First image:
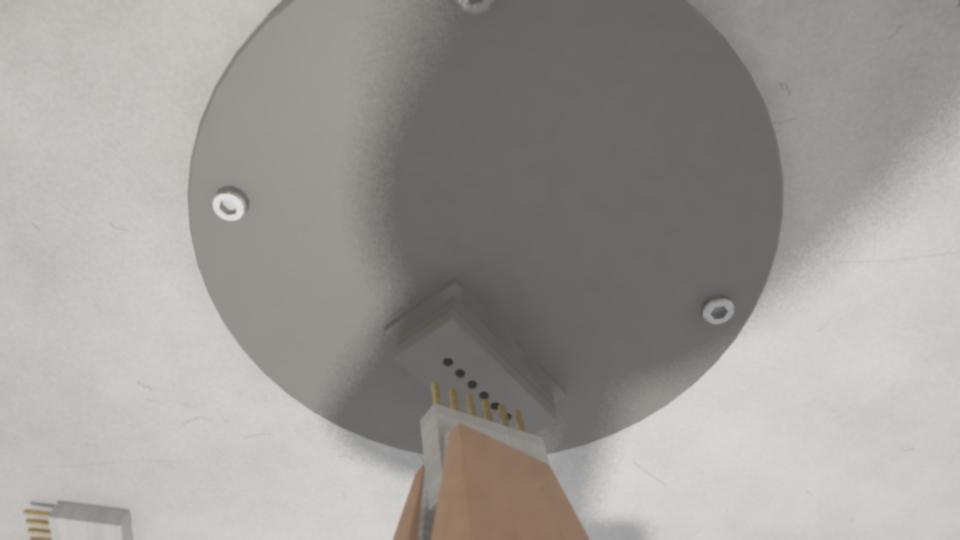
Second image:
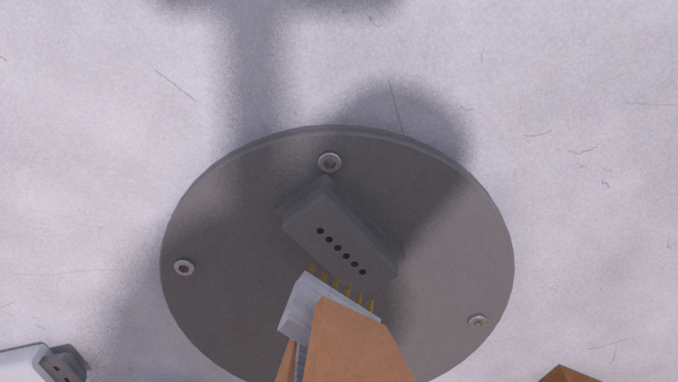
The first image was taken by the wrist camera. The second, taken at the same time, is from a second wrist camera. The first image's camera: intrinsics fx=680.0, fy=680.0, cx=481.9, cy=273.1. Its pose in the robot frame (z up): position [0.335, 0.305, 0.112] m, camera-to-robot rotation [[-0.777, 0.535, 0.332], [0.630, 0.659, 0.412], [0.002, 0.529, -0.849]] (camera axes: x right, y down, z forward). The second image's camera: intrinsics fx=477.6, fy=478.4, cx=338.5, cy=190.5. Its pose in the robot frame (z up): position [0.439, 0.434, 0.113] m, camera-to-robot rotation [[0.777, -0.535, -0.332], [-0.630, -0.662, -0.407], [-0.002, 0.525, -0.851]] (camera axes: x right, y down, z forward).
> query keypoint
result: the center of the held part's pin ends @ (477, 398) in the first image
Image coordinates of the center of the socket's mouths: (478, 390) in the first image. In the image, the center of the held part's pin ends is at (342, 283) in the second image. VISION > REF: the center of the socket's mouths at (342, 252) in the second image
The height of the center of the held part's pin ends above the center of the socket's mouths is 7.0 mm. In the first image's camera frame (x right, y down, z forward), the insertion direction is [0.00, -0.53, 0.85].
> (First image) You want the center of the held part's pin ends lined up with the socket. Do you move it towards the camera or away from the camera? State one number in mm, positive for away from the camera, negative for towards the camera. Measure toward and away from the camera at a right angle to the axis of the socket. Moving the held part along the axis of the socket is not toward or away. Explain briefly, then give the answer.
The first image: leading end at (477, 398), socket at (478, 390)
The second image: leading end at (342, 283), socket at (342, 252)
Let g be the gap along the axis, d the offset away from the first image's camera, and s the offset to the right in the first image
s ≈ -0.1 mm
In the first image it looks 1.4 mm out along the axis: 0.67 g + 0.75 d = 1.4
In the second image it looks 7.8 mm out along the axis: 0.63 g - 0.78 d - 0.01 s = 7.8
Solving: g = 7.0 mm, d = -4.4 mm
Final answer: 4.4

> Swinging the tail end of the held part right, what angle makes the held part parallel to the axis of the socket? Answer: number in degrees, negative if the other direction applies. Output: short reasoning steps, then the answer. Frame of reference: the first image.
Leading end at (477, 398)
10 mm back along its center line: (486, 444)
If it were straight, that would be at (477, 440)
The difference has a component of 9.1 px right
At about 6.08 px/mm, that's 9.1 / 6.08 = 1.5 mm
Its tail end leans asin(1.5 / 10) = 9° that way, so its leading end points left
Final answer: -9

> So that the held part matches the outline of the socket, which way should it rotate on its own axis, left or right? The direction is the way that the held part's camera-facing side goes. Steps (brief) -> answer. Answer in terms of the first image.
Across its leading end, its midline runs from (432, 384) to (519, 412)
Matched to the socket, that would run from (443, 374) to (508, 421)
So it's rolled about 18° left
Final answer: right

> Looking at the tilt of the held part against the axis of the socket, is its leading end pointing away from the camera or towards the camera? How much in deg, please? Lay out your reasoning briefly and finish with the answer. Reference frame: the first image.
Leading end at (477, 398)
10 mm back along its center line: (486, 444)
If it were straight, that would be at (477, 440)
The difference has a component of 4.6 px away from the camera
At about 4.36 px/mm, that's 4.6 / 4.36 = 1.1 mm
Its tail end leans asin(1.1 / 10) = 6° that way, so its leading end points towards the camera
Final answer: towards, 6°
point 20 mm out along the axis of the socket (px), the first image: (477, 473)
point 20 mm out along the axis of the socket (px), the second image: (342, 309)
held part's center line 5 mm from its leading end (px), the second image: (339, 296)
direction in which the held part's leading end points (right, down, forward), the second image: [0.15, -0.43, 0.89]
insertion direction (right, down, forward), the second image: [0.00, -0.52, 0.85]
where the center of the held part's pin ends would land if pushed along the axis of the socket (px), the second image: (342, 265)
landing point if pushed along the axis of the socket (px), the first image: (477, 373)
